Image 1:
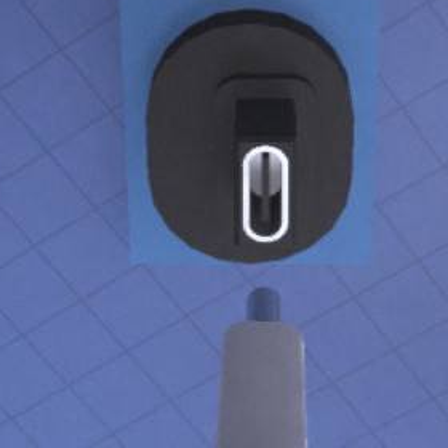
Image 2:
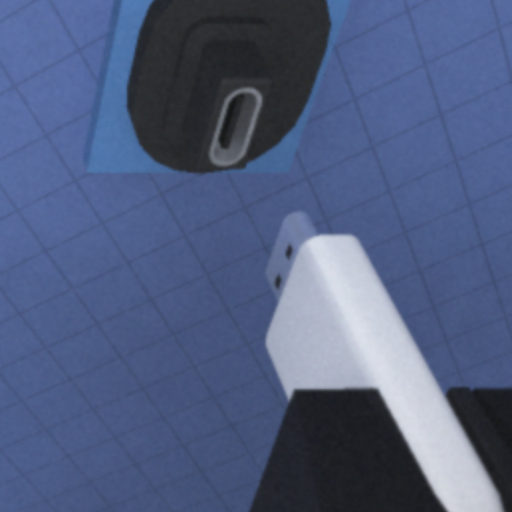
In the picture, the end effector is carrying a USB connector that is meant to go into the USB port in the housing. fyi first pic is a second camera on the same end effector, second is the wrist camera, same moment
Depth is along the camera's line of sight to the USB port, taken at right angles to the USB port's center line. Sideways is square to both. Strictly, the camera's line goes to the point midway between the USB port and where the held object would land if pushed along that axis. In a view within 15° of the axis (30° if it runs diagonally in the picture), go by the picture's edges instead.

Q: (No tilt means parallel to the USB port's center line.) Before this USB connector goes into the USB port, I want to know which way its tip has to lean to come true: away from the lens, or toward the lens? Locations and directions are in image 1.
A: Away from the lens
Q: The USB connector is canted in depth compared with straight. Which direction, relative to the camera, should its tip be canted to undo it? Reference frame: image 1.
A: Away from the camera
